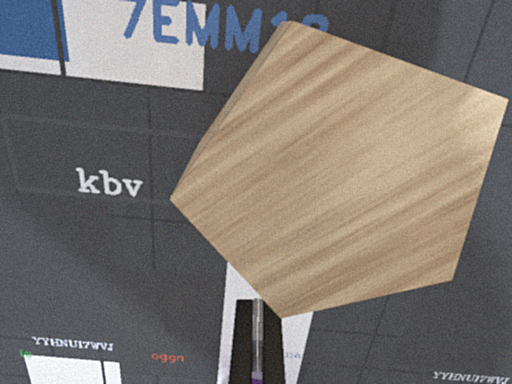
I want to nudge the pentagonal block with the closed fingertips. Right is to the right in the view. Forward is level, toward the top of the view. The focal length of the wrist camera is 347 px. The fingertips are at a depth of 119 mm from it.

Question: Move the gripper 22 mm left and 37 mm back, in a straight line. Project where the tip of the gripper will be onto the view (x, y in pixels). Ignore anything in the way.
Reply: (200, 383)

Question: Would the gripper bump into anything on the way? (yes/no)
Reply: no
